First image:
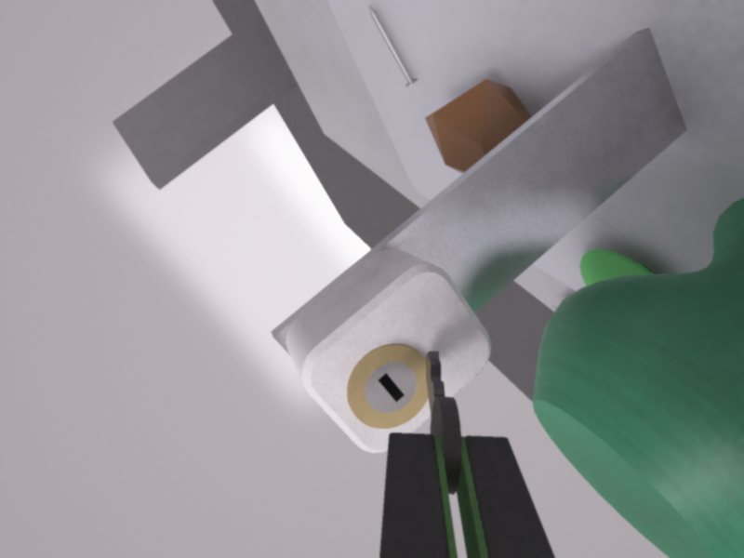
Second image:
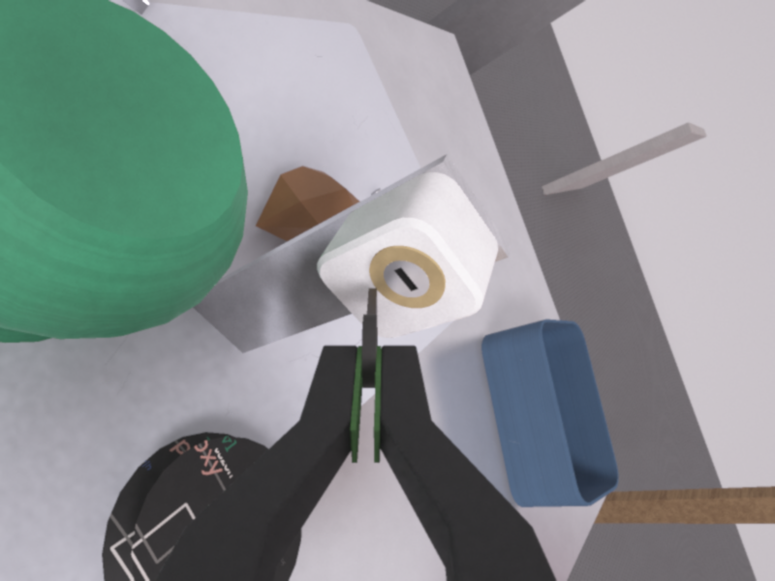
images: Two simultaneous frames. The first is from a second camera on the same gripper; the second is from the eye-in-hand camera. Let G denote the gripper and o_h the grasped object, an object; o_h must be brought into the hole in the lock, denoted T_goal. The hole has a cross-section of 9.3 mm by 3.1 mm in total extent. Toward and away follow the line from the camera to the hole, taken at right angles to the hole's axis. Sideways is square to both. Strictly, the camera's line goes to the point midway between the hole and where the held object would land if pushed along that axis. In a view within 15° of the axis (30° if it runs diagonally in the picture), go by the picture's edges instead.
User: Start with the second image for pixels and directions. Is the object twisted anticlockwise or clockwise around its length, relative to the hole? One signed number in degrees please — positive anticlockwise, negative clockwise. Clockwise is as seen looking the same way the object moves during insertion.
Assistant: -36
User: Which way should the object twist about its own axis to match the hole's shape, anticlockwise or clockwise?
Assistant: anticlockwise
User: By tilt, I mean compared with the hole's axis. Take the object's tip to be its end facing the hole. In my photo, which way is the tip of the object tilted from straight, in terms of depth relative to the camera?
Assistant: Away from the camera
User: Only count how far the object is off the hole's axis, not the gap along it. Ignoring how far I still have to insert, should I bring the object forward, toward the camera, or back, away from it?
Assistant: I should bring it forward.
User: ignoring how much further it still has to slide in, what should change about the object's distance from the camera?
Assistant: make it closer
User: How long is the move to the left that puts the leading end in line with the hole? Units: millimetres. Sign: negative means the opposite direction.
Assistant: -7.1
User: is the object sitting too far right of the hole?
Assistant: no
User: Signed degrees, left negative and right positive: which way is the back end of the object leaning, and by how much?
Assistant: +12°
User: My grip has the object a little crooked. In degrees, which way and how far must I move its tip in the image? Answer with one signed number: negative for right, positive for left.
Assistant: -12°
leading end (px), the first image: (431, 357)
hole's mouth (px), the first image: (391, 387)
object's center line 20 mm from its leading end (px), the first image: (439, 409)
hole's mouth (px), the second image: (406, 279)
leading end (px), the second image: (373, 295)
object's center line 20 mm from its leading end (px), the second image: (371, 329)
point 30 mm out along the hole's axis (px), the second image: (373, 350)
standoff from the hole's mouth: 1.9 mm
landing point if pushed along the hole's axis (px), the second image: (375, 291)
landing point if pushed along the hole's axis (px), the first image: (428, 354)
